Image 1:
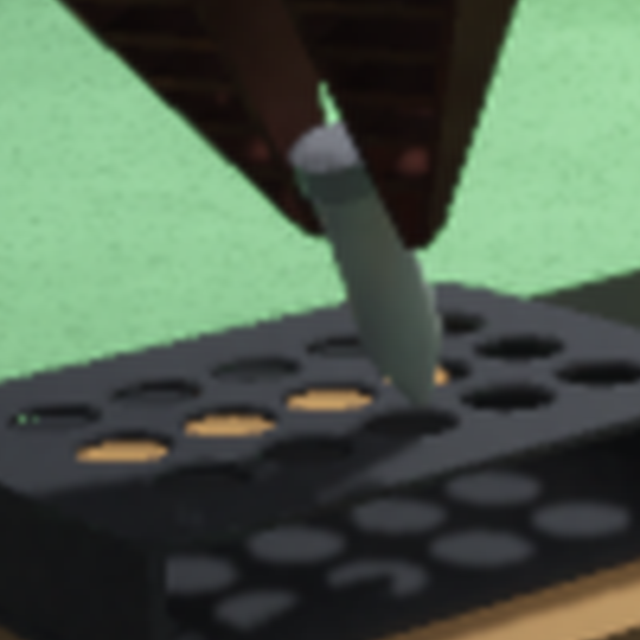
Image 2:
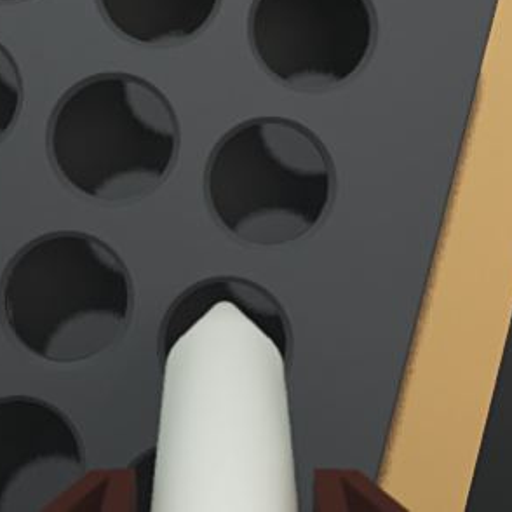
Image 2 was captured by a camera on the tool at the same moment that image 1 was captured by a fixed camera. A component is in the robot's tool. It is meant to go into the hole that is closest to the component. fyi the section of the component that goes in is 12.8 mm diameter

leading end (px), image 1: (422, 401)
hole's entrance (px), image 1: (408, 421)
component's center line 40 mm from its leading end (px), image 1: (353, 187)
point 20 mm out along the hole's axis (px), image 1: (403, 297)
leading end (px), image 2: (224, 313)
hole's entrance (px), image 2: (225, 345)
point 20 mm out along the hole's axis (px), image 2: (231, 393)
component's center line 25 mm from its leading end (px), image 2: (224, 463)
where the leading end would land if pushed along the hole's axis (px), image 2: (224, 310)
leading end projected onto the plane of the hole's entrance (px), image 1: (423, 414)
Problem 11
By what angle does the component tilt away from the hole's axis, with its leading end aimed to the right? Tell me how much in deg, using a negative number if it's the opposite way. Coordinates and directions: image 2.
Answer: 2
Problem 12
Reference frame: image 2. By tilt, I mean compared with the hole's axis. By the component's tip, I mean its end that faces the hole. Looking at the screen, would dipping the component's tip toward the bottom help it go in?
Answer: Yes
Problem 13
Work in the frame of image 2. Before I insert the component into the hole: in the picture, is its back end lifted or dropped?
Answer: Dropped
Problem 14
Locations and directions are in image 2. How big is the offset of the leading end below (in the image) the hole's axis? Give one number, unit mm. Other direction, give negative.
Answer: -4.3
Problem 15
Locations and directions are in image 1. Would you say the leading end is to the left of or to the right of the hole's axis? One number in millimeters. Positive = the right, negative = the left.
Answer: 2.3
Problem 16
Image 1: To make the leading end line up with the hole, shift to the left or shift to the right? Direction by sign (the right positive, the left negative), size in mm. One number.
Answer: -2.3
